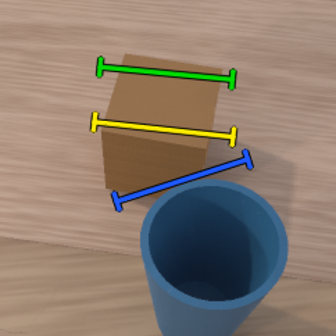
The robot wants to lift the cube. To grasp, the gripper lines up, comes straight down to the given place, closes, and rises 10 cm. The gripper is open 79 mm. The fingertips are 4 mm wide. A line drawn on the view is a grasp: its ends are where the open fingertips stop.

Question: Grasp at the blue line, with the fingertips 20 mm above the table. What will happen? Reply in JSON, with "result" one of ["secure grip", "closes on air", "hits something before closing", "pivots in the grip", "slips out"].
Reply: {"result": "slips out"}
